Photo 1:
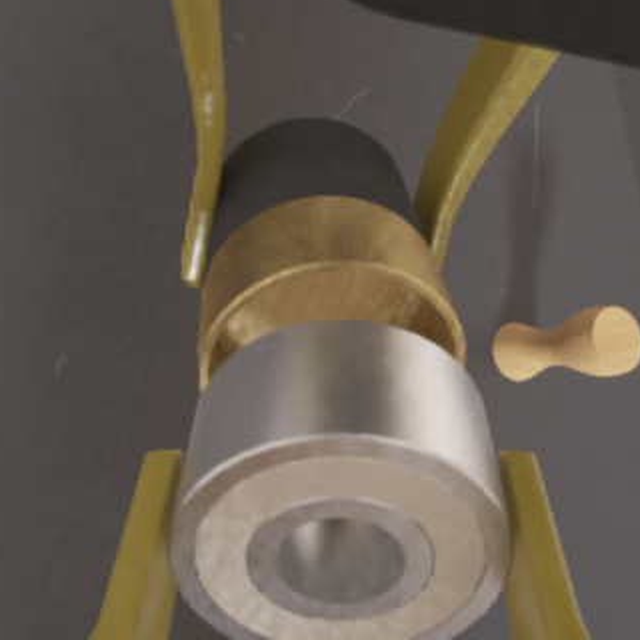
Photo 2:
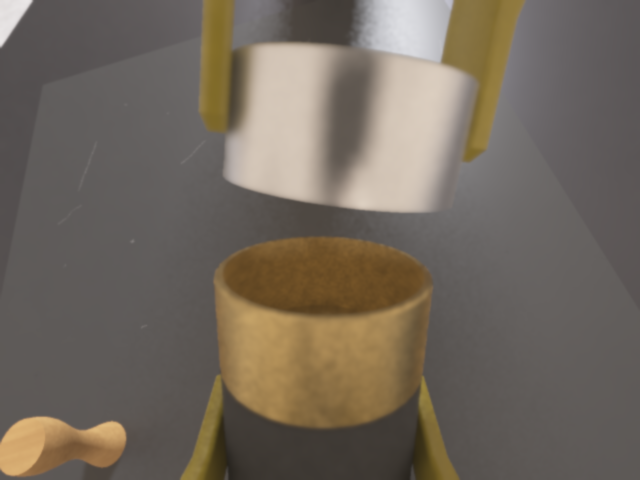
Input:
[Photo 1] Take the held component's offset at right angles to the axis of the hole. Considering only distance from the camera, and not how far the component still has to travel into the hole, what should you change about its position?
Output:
Move it farther from the camera
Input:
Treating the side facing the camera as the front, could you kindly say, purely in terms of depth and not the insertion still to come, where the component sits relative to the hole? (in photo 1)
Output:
In front of it
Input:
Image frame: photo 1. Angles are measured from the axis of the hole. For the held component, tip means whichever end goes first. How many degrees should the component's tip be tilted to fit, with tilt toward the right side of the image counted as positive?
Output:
-6°
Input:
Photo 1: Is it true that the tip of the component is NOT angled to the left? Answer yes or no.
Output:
yes
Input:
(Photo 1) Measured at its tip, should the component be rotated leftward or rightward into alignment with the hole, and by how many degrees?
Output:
Leftward, 6°
